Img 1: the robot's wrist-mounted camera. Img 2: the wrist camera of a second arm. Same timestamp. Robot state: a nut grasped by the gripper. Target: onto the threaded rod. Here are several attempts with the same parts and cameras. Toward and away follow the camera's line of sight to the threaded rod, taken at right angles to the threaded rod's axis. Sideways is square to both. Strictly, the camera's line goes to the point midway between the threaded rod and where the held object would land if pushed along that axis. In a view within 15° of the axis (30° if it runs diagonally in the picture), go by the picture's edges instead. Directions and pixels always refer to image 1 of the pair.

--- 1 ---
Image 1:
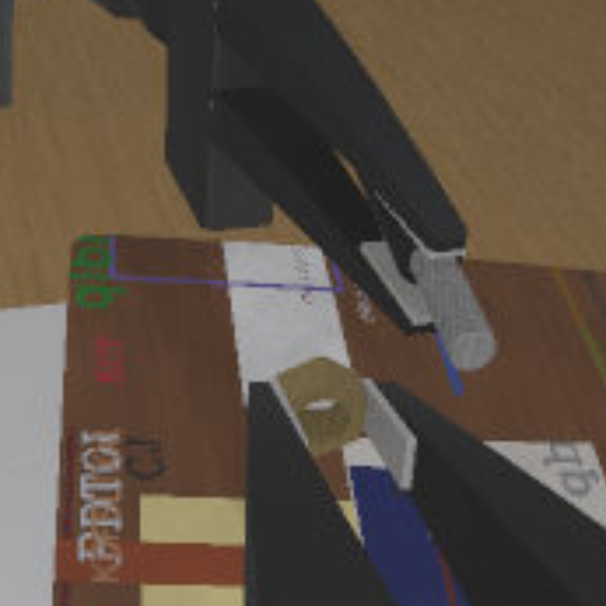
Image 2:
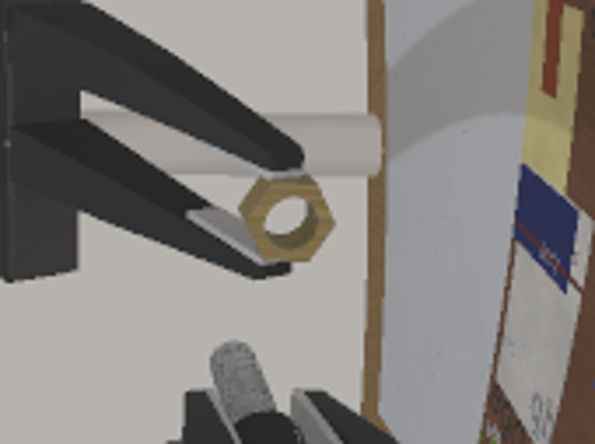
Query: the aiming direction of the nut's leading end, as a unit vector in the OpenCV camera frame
[0.01, -0.64, 0.77]
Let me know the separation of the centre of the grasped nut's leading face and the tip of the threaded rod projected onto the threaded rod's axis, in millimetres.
0

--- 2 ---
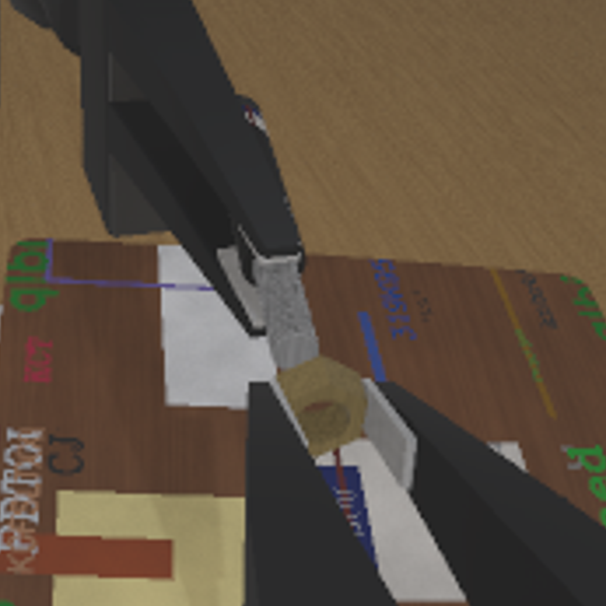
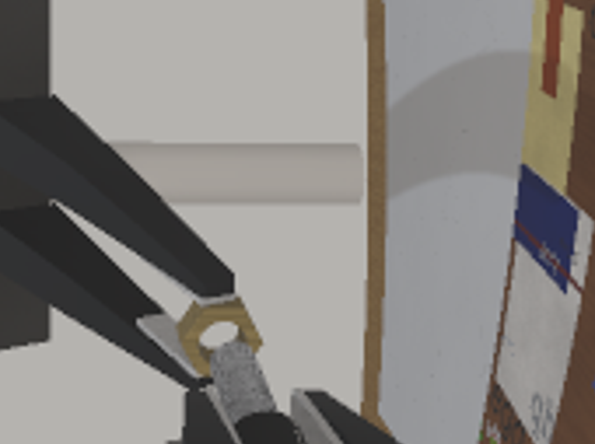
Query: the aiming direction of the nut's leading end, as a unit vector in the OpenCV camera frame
[0.00, -0.63, 0.78]
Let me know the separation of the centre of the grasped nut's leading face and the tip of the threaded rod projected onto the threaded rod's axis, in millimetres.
11
